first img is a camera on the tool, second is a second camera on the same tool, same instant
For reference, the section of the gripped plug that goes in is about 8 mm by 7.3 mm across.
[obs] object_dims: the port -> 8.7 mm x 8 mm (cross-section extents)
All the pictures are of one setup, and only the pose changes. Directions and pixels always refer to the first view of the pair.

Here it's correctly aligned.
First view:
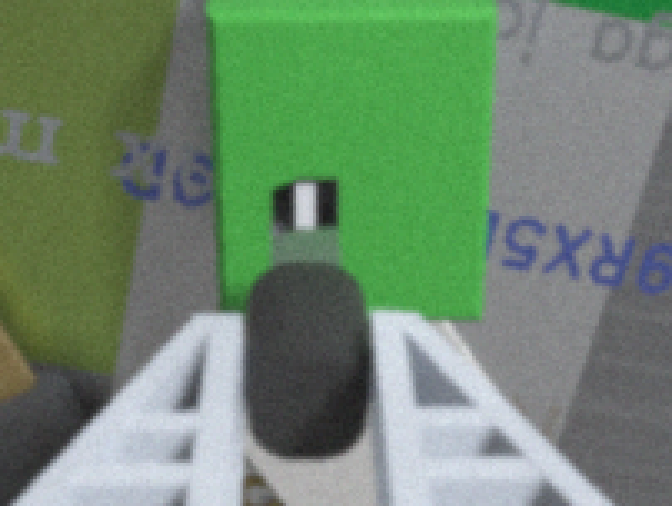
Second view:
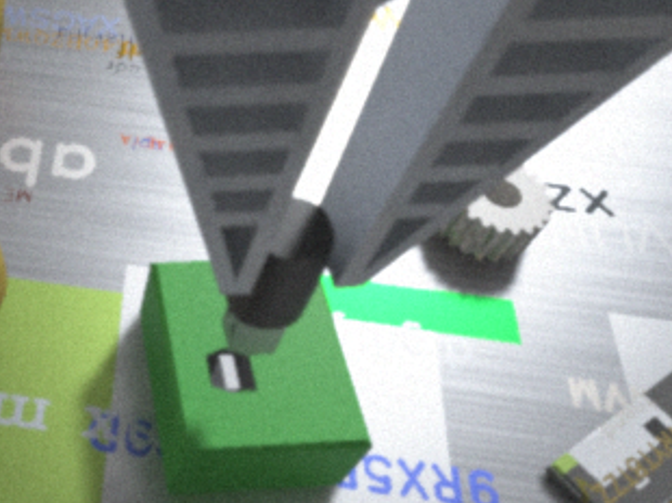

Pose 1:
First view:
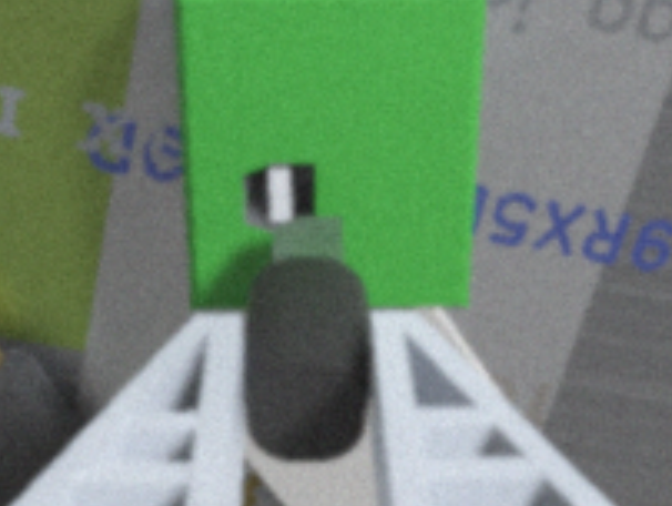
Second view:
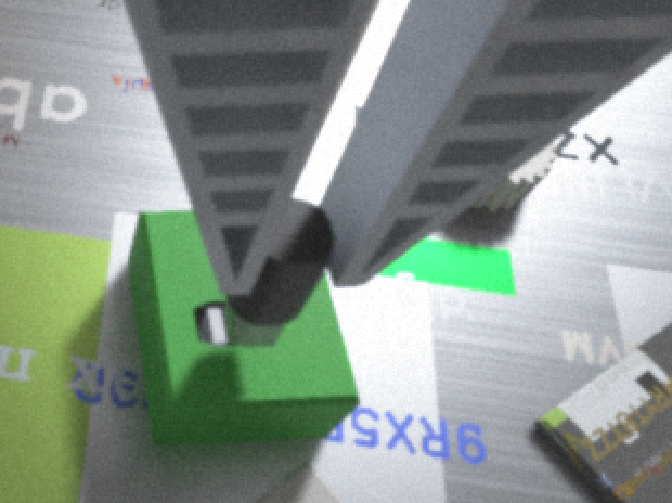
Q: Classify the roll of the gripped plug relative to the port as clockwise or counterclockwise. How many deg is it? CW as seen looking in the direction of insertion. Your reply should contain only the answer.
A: counterclockwise, 0.2 degrees
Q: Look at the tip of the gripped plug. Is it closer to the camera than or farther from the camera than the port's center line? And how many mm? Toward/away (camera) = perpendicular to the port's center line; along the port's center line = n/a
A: farther, 3.2 mm
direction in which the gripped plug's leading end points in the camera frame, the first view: [0.00, -0.47, 0.88]

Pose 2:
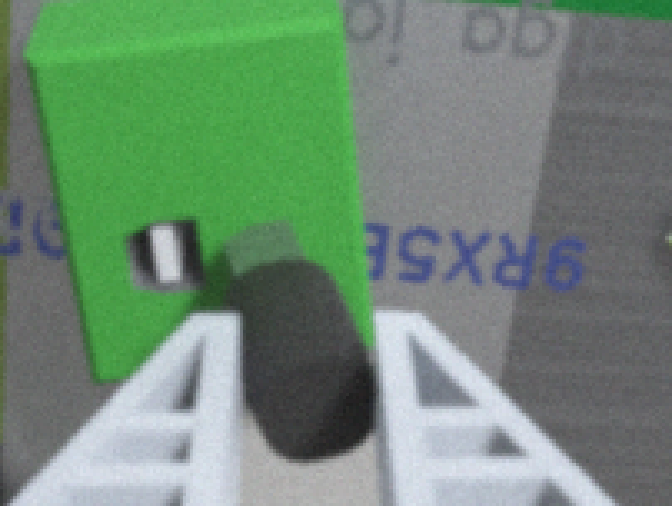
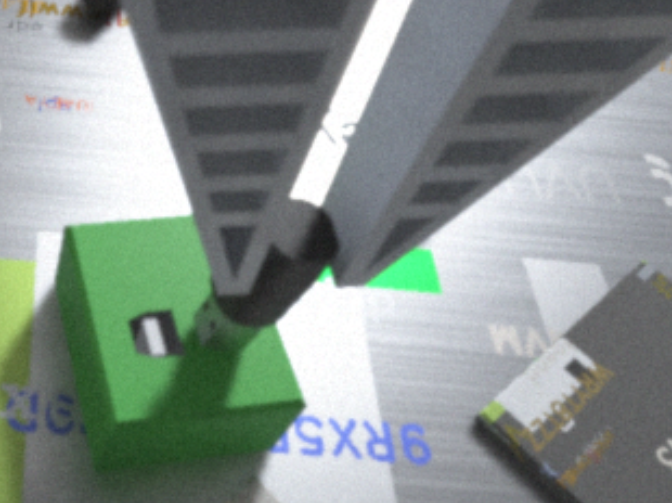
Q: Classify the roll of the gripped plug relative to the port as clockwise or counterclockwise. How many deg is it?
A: counterclockwise, 1.4 degrees
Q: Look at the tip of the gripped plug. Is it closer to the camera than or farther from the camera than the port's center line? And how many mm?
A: closer, 0.4 mm
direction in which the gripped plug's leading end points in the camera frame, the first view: [-0.22, -0.43, 0.88]

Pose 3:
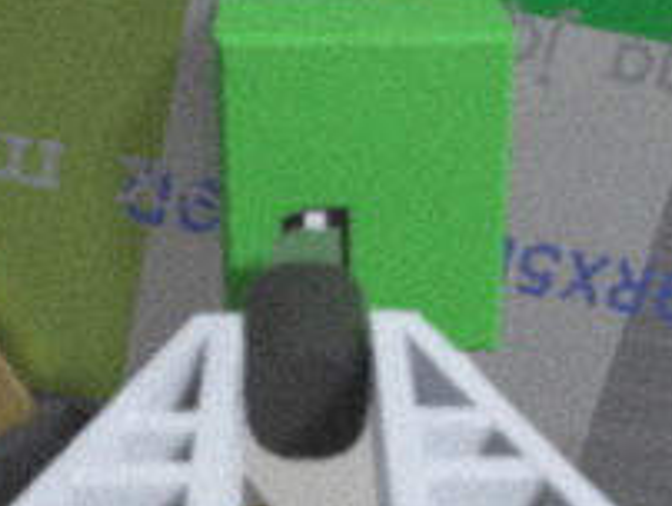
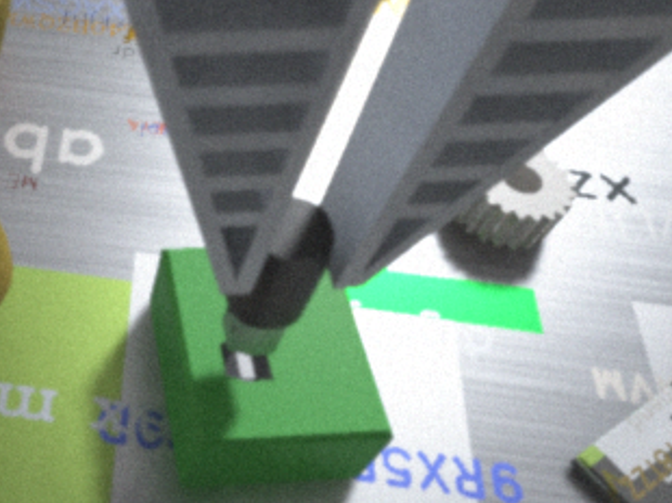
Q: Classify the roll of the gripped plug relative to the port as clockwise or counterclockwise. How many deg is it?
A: 0.0 degrees
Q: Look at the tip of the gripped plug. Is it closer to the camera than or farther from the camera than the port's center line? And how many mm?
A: closer, 1.0 mm
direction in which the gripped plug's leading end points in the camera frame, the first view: [-0.02, -0.41, 0.91]

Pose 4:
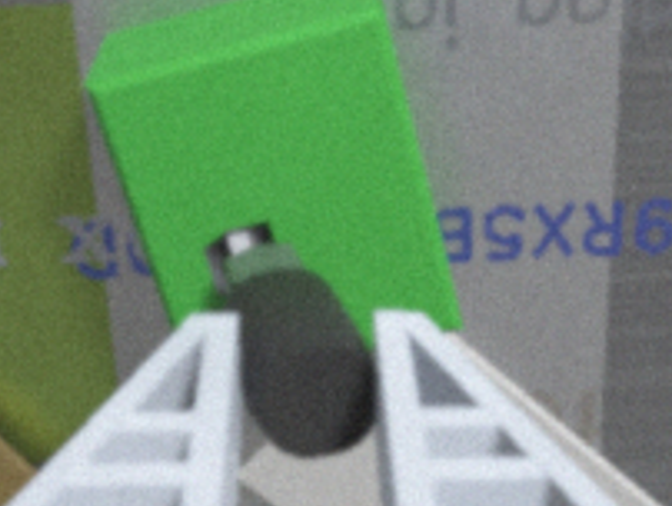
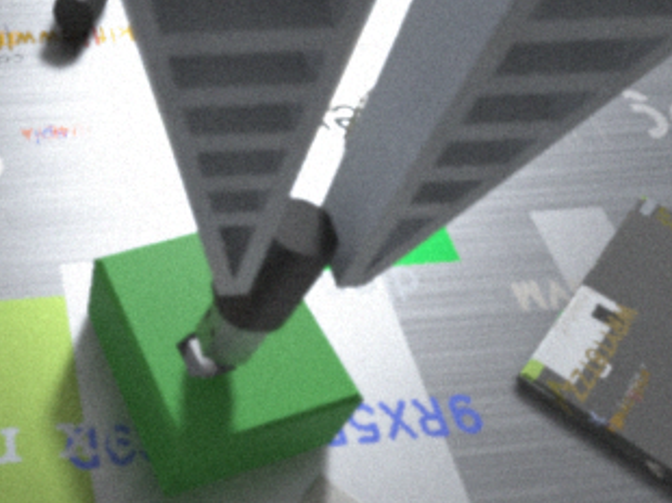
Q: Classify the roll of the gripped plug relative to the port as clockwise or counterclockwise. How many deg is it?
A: clockwise, 14.5 degrees
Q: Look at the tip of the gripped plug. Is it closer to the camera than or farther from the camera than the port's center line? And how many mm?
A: farther, 0.1 mm
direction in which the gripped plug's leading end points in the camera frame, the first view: [-0.23, -0.32, 0.92]
